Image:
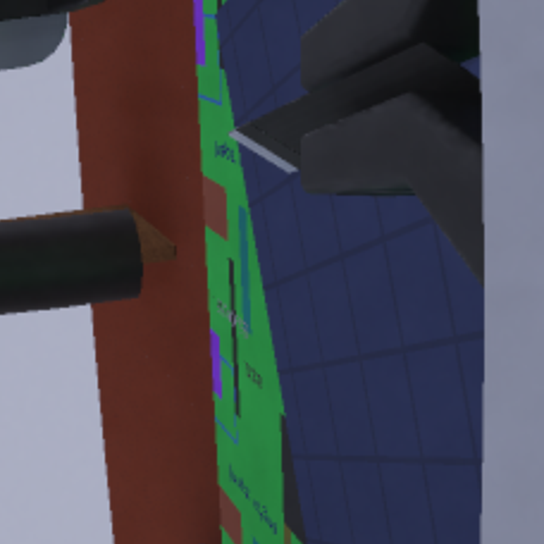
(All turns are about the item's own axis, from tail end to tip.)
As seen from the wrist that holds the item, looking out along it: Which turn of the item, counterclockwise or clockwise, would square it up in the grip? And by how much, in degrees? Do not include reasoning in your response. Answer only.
Counterclockwise, 29 degrees
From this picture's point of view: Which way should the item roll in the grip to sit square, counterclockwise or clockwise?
Counterclockwise
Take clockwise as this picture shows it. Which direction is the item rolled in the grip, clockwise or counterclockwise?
Clockwise
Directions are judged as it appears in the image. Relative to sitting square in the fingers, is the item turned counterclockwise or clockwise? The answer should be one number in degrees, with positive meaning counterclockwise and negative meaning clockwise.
-29
